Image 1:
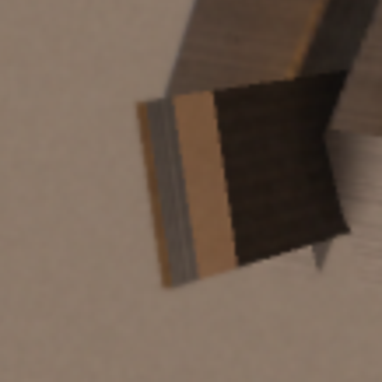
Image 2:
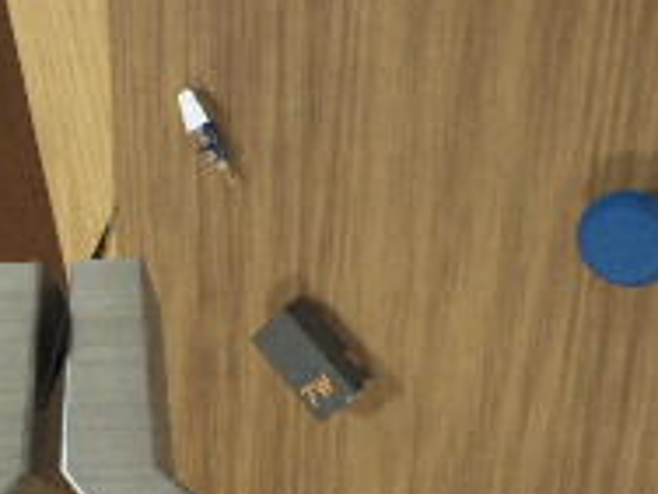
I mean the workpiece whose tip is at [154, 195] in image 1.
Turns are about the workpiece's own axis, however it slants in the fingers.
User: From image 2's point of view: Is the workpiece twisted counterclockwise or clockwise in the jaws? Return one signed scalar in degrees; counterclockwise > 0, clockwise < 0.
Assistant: -17.1
